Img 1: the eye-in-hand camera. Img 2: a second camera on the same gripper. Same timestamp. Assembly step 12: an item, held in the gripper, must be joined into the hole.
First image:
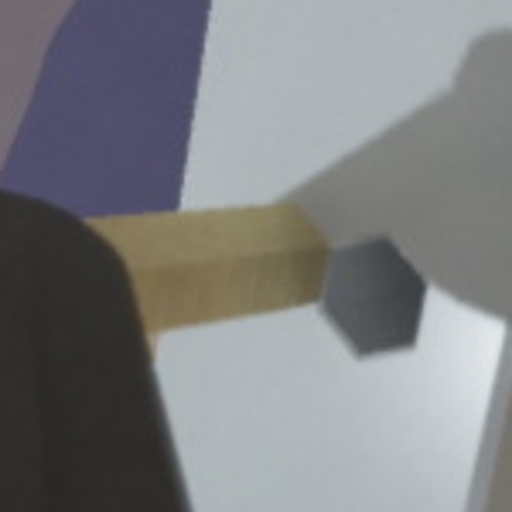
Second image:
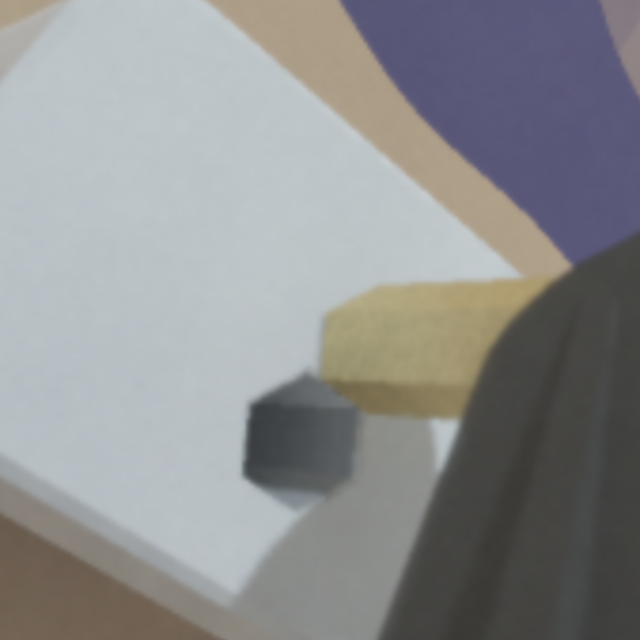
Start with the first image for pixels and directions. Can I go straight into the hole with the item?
Not yet. Move the item 6 mm toward the bottom of the picture and 10 mm toward the viewer. Then push it straight in.
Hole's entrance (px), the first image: (370, 297)
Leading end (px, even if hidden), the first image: (285, 257)
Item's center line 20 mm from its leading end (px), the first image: (166, 273)
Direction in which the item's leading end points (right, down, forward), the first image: [0.75, -0.04, 0.66]
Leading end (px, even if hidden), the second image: (371, 349)
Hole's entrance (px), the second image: (304, 442)
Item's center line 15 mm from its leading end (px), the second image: (455, 350)
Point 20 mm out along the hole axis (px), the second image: (413, 451)
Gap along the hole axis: 0 mm
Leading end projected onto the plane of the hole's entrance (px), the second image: (369, 349)
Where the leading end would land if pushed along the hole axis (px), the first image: (287, 257)
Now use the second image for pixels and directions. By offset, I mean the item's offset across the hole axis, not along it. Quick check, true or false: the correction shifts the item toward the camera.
True
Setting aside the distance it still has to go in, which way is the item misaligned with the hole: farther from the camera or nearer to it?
Farther
